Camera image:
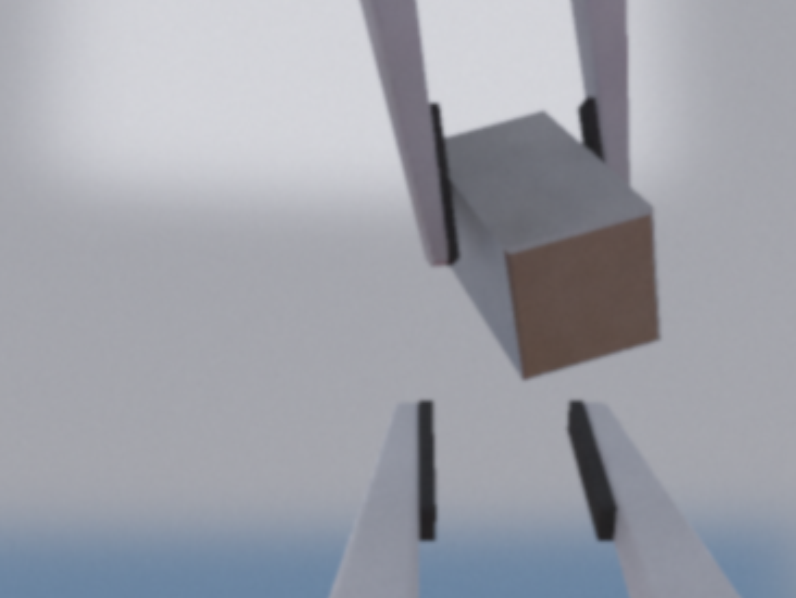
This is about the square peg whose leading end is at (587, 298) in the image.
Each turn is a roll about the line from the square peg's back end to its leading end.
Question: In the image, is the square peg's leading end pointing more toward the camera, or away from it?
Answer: toward
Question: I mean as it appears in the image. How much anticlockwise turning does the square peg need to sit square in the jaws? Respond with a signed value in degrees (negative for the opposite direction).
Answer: -13
